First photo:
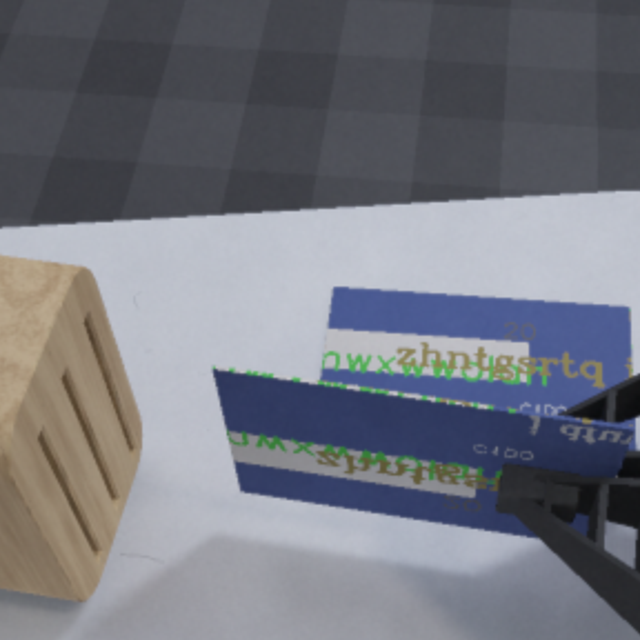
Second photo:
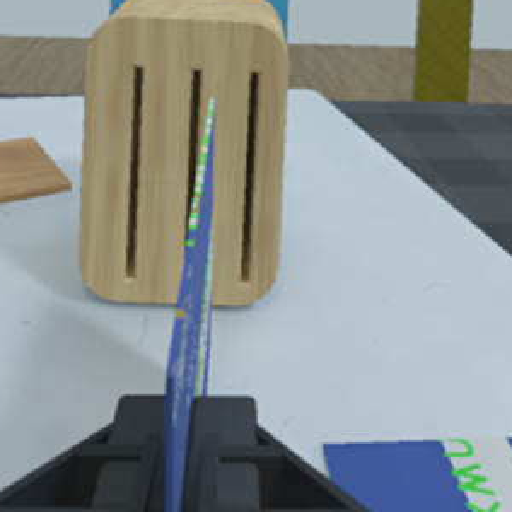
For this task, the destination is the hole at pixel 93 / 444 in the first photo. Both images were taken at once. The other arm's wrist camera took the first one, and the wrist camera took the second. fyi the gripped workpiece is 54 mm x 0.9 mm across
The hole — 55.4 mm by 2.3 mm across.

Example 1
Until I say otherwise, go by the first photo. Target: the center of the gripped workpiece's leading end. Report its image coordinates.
x=227, y=434
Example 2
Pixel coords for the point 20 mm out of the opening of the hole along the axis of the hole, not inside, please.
x=178, y=458
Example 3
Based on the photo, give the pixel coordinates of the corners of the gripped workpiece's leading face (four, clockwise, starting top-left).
x=213, y=368, x=240, y=486, x=239, y=489, x=212, y=372
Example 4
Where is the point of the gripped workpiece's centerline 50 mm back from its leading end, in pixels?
x=446, y=467
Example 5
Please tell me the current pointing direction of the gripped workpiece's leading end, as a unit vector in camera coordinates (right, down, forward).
[-0.98, -0.15, 0.10]
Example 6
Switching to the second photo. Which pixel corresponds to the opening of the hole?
x=191, y=176
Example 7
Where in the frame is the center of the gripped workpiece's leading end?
x=210, y=221
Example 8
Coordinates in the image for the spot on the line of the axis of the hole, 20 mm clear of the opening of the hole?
x=184, y=212
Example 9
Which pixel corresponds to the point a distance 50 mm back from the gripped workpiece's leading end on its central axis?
x=193, y=385
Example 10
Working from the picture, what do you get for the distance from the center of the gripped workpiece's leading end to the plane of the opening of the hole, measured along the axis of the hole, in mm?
30.3 mm
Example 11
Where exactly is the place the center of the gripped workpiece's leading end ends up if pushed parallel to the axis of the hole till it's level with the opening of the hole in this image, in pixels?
x=216, y=166
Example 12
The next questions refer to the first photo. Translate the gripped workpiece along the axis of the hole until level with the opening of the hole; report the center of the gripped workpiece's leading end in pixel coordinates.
x=99, y=415
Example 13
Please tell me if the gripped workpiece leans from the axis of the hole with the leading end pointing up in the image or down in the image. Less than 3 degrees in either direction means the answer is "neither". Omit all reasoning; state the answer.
neither
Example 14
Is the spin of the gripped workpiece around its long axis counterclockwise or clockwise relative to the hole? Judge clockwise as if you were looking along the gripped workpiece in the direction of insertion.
counterclockwise
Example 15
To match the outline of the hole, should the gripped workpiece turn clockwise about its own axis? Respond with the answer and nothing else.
yes
